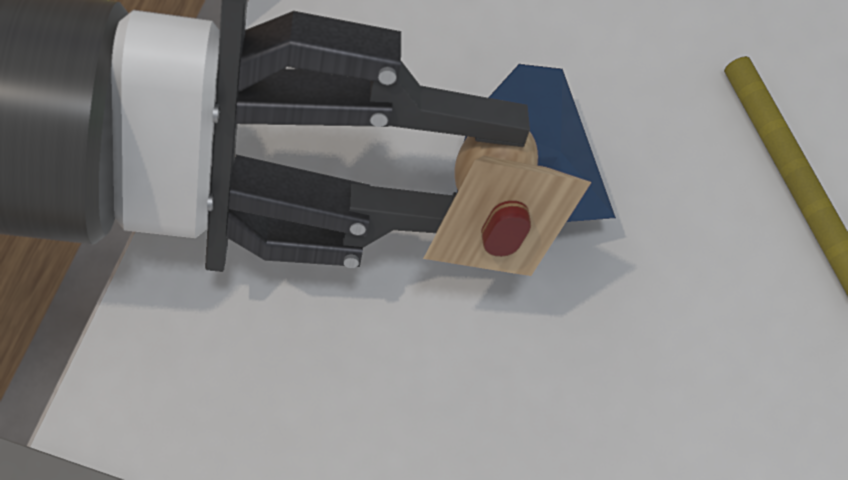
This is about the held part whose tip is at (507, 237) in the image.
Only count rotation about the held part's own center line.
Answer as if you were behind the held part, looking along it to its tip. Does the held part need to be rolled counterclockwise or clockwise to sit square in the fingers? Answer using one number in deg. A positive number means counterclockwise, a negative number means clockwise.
-9

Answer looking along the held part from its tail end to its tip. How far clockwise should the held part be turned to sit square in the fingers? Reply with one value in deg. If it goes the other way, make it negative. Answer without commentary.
+9

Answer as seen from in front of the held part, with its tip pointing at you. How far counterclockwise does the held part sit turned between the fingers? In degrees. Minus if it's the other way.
-9

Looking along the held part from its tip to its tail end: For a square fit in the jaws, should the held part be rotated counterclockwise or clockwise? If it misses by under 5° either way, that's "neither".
counterclockwise
